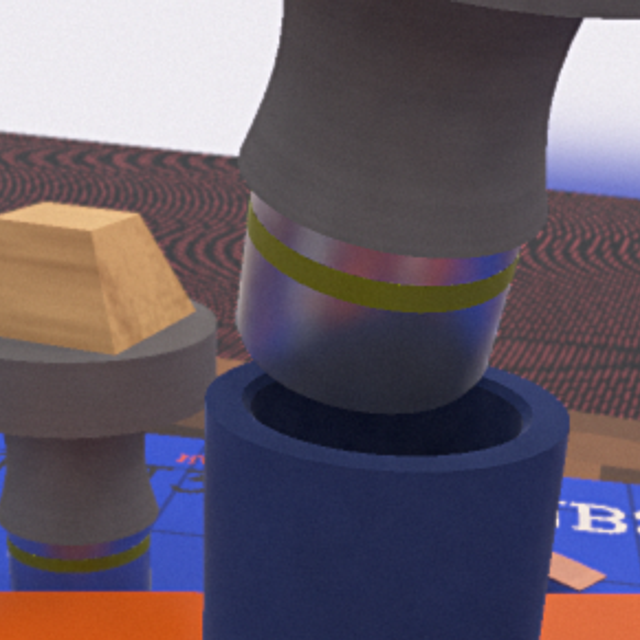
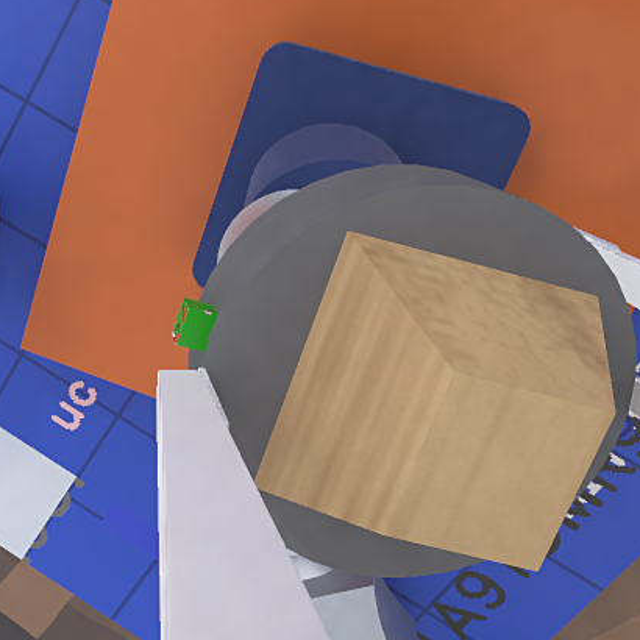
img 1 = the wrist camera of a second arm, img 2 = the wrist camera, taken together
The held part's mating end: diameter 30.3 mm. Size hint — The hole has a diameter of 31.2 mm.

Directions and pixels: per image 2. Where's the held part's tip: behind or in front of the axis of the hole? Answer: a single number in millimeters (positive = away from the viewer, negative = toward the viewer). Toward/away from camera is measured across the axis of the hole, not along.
-1.3
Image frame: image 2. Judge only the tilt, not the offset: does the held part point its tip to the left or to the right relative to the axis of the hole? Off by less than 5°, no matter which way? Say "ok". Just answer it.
left
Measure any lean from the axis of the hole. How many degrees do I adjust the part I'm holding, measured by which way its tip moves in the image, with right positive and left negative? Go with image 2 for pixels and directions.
16°
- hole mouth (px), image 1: [387, 401]
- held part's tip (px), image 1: [361, 342]
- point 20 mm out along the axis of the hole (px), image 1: [400, 225]
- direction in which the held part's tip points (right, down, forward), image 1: [-0.16, 0.75, 0.64]
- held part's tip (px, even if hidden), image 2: [288, 258]
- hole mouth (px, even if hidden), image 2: [334, 257]
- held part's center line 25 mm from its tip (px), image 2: [327, 299]
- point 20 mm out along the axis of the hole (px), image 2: [339, 288]
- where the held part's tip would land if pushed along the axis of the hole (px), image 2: [288, 253]
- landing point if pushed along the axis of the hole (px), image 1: [359, 376]
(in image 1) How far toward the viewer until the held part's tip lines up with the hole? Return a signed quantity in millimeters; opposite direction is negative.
8.7
